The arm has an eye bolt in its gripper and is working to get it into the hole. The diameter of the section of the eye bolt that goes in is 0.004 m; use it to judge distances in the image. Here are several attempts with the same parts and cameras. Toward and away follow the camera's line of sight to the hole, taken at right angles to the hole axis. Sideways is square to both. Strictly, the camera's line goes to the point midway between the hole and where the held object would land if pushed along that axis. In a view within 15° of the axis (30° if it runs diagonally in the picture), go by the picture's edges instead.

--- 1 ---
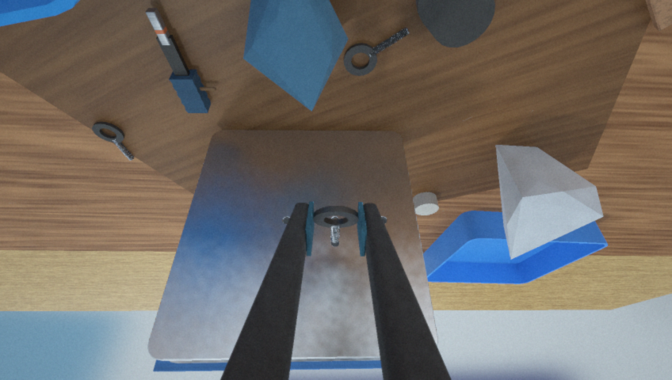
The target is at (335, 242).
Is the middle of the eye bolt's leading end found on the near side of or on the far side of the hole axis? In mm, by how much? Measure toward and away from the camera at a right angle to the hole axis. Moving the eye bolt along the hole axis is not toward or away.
near side, 4 mm
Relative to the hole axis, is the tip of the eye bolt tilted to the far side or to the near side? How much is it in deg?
far side, 7°
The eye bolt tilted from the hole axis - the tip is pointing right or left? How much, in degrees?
0°
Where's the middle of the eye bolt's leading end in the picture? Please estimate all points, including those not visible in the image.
(334, 238)
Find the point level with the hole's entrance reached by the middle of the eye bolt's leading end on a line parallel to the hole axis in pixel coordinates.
(334, 250)

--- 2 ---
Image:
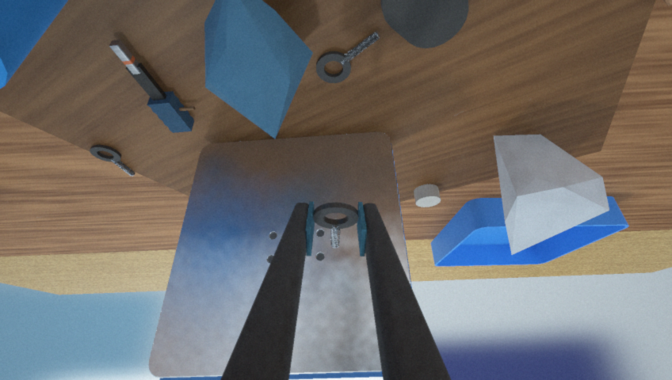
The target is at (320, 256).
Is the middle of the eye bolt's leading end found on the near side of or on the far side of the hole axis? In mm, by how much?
near side, 3 mm
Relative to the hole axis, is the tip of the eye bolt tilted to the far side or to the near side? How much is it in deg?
near side, 3°
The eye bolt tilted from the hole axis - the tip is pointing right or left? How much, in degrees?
left, 7°
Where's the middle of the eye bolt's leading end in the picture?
(335, 244)
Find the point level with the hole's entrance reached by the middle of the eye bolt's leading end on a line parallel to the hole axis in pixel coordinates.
(338, 256)

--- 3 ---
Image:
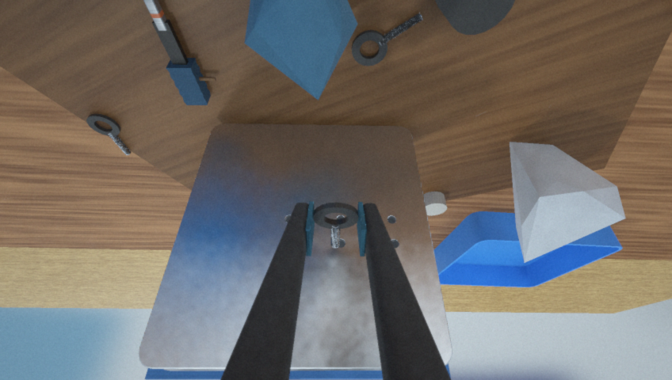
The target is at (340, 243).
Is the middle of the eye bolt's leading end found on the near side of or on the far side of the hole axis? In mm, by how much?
near side, 3 mm
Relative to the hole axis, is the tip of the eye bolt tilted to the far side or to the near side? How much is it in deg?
0°
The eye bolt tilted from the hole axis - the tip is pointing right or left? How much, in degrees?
0°
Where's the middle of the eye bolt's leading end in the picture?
(335, 244)
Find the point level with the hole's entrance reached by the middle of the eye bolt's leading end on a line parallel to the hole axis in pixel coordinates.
(335, 248)

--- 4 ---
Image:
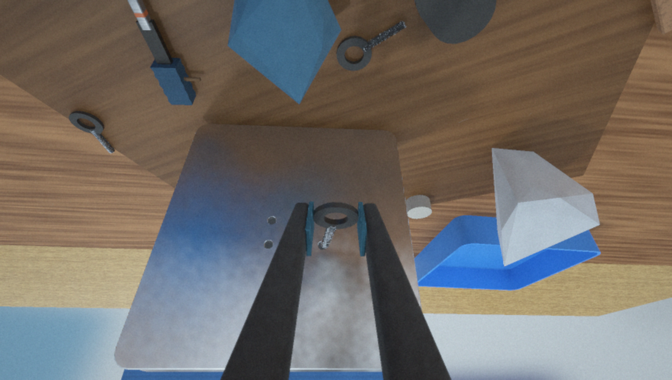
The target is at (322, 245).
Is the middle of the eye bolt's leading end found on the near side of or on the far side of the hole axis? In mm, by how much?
near side, 3 mm
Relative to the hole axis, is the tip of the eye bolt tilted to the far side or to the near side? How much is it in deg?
0°
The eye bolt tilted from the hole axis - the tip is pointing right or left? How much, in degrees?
left, 8°
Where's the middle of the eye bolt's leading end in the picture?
(324, 244)
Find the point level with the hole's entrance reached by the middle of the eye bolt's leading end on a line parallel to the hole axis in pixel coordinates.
(324, 250)

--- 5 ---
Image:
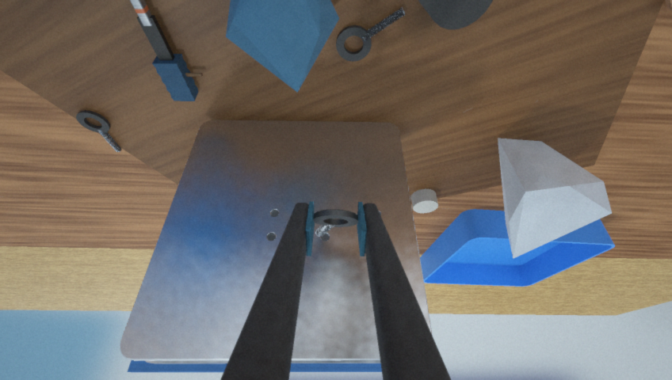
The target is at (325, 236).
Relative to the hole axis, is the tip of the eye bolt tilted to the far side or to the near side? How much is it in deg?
far side, 15°
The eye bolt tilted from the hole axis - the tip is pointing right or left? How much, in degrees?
left, 15°
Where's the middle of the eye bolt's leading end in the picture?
(319, 232)
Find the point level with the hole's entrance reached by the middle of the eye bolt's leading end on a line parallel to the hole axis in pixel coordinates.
(319, 237)

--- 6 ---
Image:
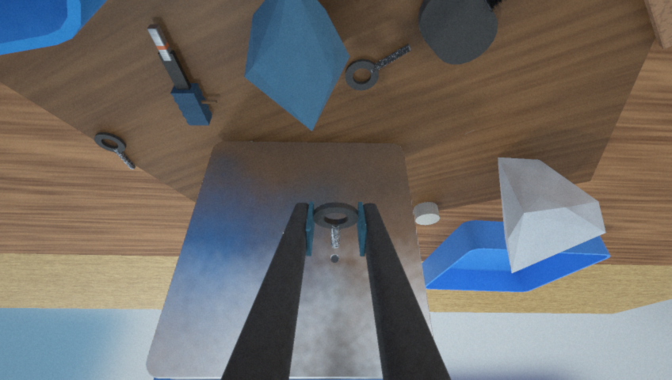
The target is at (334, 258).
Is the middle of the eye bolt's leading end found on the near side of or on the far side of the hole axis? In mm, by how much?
0 mm
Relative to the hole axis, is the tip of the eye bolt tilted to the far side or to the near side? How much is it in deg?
0°
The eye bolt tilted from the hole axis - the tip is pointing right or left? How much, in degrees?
0°
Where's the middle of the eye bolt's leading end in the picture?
(335, 244)
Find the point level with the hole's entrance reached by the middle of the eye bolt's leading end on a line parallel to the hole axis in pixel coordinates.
(334, 258)
